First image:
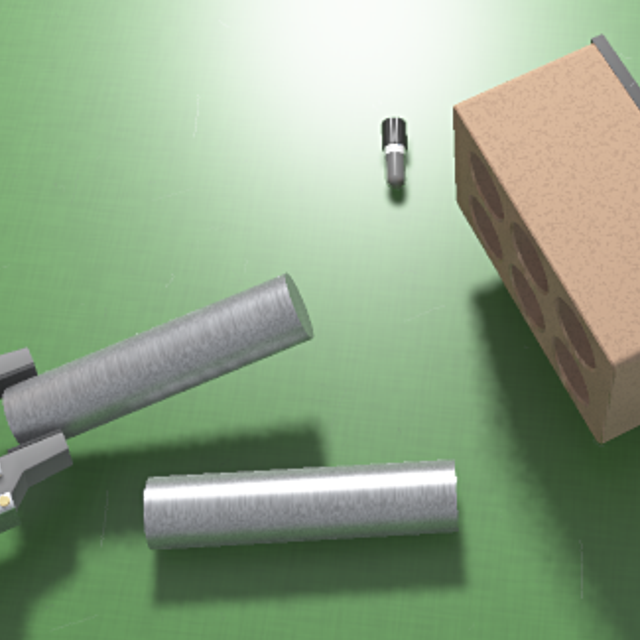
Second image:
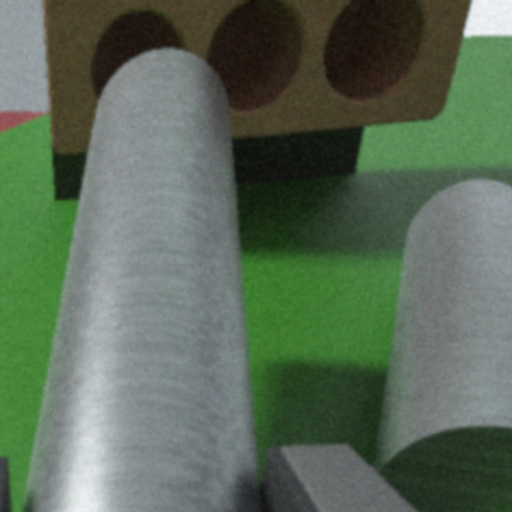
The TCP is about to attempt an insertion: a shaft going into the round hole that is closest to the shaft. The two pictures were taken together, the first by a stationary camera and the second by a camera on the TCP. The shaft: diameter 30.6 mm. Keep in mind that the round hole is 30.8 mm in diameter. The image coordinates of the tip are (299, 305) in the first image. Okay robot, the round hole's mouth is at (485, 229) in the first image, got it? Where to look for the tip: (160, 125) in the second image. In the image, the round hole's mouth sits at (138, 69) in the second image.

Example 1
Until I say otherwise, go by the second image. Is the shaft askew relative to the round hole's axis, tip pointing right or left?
Right
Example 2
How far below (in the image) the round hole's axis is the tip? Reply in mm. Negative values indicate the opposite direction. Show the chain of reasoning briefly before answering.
Tip at (160, 125), round hole at (138, 69)
Gap along the axis ≈ 87.9 mm
Pushed straight in, it lands at (125, 69)
Its miss has a component of 0.8 px down in the image
Scale that way ≈ 3.64 px/mm
Offset = 0.8 / 3.64 = 0.2 mm
Answer: 0.2
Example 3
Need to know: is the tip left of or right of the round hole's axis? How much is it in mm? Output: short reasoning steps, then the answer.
Tip at (160, 125), round hole at (138, 69)
Gap along the axis ≈ 87.9 mm
Pushed straight in, it lands at (125, 69)
Its miss has a component of 12.4 px left
Scale that way ≈ 3.04 px/mm
Offset = 12.4 / 3.04 = 4.1 mm
Answer: Left, 4.1 mm
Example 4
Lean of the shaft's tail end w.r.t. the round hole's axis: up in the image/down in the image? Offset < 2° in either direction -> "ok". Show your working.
Tip at (160, 125)
50 mm back along its center line: (154, 243)
If it were straight, that would be at (197, 184)
The difference has a component of 62.3 px down in the image
At about 5.85 px/mm, that's 62.3 / 5.85 = 10.6 mm
Its tail end leans asin(10.6 / 50) = 12° that way, so its tip points up in the image
Answer: Down
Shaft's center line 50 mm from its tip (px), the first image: (192, 349)
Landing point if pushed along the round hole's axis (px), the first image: (481, 221)
